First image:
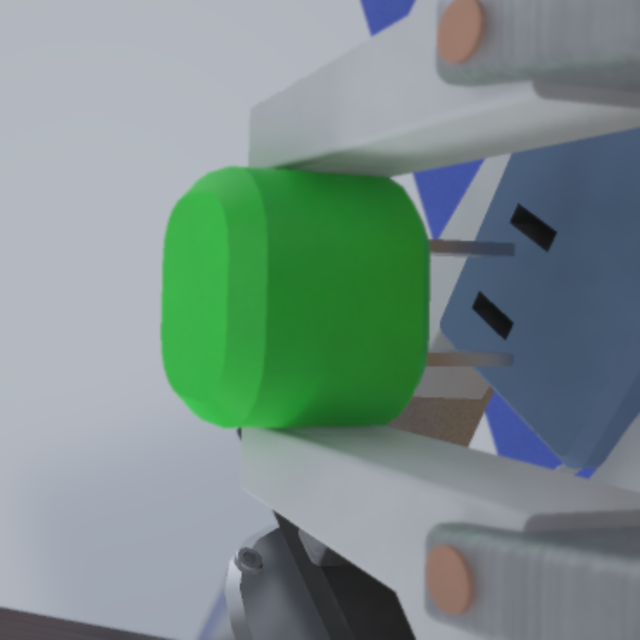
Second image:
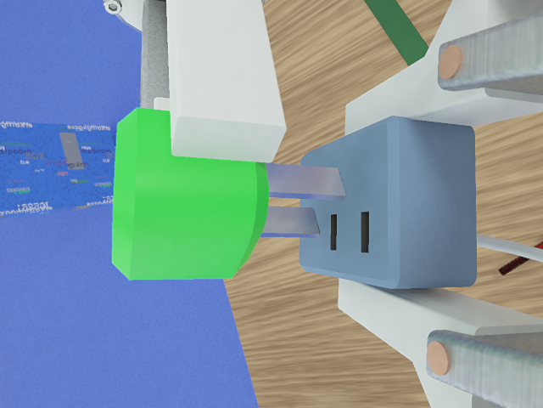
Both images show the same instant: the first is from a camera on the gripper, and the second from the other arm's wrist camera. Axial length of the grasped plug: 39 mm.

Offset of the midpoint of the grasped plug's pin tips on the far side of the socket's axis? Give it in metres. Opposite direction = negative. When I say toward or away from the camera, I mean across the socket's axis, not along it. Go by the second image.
-0.0013
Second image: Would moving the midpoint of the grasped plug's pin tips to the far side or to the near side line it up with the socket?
far side
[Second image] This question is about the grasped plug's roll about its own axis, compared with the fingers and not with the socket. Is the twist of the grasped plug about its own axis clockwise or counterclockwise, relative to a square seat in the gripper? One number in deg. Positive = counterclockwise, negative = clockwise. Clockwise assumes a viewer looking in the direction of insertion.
0
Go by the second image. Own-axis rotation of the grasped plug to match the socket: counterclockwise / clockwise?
clockwise
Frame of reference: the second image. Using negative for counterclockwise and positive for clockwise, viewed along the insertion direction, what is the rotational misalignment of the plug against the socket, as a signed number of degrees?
-32°
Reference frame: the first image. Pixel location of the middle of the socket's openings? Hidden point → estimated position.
[511, 272]
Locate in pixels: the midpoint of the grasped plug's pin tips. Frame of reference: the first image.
[497, 304]
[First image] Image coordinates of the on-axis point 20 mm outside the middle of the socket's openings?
[368, 266]
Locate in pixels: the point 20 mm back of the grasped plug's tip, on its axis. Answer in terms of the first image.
[346, 300]
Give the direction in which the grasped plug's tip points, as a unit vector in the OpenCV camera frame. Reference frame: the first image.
[0.96, 0.03, 0.26]
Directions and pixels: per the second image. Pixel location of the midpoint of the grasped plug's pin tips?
[328, 204]
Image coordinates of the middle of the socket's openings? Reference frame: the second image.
[348, 232]
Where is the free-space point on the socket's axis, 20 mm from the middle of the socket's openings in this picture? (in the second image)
[250, 230]
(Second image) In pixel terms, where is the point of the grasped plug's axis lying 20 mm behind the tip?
[226, 200]
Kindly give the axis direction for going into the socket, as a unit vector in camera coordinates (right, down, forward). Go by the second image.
[0.95, 0.04, 0.32]
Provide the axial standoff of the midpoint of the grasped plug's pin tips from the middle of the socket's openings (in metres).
0.0050
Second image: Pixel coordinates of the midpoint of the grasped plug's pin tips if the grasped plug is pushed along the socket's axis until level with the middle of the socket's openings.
[352, 205]
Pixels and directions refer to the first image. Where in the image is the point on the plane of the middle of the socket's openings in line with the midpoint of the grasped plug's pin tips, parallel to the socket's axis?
[532, 305]
